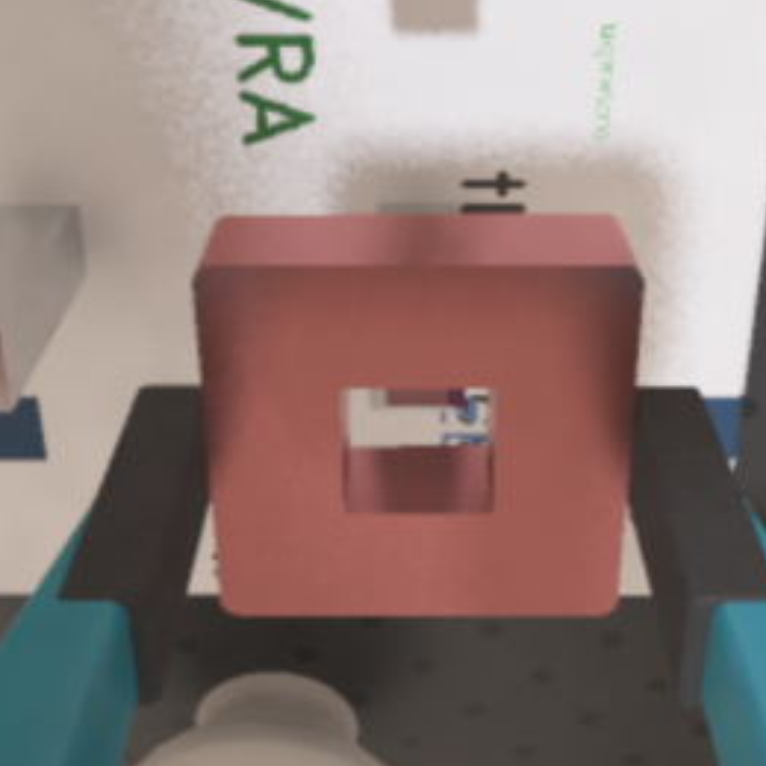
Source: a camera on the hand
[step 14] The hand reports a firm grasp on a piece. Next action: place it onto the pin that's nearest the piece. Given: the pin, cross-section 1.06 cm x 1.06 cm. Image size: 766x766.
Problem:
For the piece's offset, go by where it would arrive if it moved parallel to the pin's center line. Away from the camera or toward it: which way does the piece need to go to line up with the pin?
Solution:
toward
